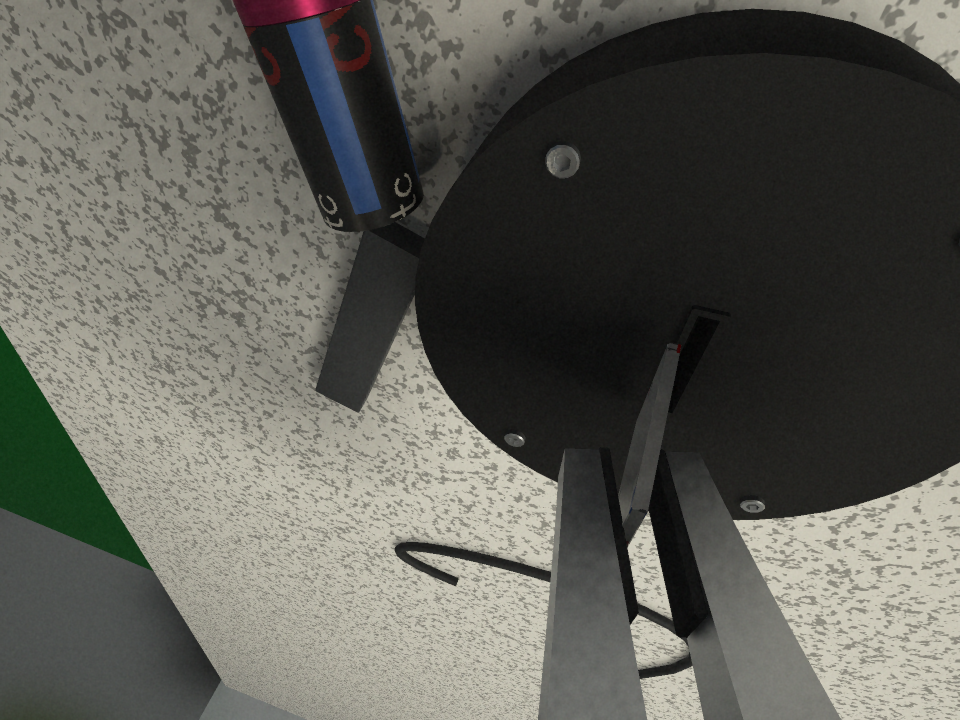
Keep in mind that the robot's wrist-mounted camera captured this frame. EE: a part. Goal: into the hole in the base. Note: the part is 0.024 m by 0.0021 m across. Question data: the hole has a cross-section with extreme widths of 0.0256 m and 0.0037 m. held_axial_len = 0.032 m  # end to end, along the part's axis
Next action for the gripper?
Swing the part's rear end 5.8° right and 2.2° to the near side, pivoting on its leading end. Shift the part 5 mm right and 1 mm to the near side. Then push it straight in.
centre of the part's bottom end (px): (656, 385)
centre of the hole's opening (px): (684, 369)
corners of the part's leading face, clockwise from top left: (668, 340), (681, 344), (646, 423), (636, 420)
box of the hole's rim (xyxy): [654, 315, 720, 413]
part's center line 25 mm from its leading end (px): (630, 504)
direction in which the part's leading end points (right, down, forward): [0.37, -0.70, 0.61]
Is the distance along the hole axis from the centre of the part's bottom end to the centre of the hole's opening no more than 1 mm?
no
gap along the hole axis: 4 mm
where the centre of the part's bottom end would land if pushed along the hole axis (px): (658, 369)
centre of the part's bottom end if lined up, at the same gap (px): (683, 385)
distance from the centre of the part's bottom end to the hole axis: 5 mm
